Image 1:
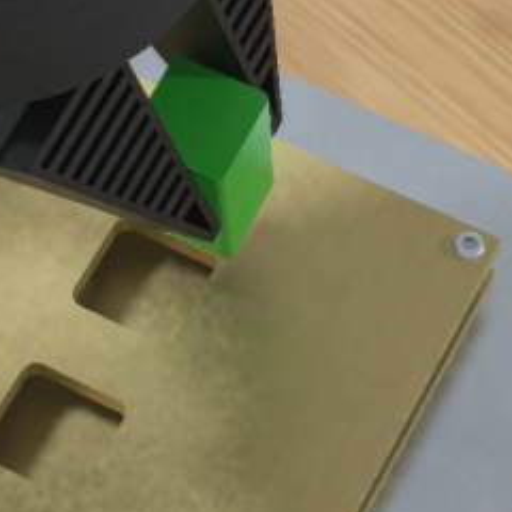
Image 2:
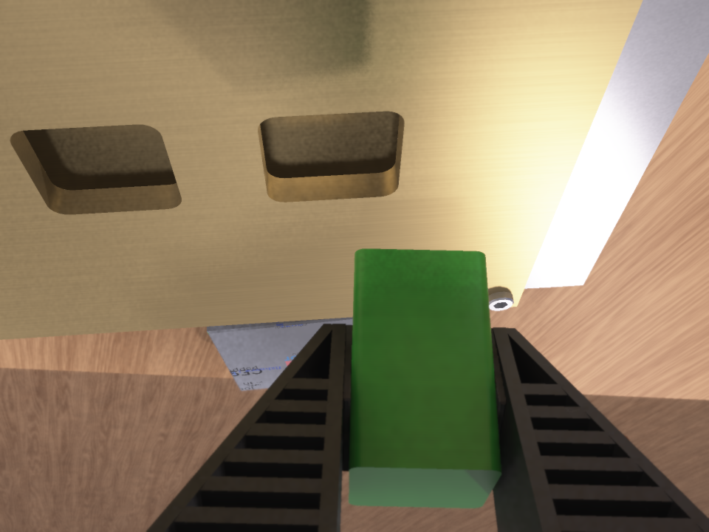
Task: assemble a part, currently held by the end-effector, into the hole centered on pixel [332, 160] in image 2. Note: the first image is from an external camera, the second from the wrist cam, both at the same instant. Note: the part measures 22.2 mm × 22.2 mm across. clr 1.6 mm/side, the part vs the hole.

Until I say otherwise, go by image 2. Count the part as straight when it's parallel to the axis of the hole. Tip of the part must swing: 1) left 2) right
1
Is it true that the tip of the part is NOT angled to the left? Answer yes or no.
yes
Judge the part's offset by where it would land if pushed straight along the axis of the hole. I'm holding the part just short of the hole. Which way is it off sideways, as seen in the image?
Right.
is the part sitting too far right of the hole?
yes
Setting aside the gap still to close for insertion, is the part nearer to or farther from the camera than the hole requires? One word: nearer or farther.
farther
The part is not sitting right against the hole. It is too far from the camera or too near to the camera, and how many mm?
Too far from the camera, by 9.9 mm.
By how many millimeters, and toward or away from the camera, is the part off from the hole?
9.9 mm away from the camera.
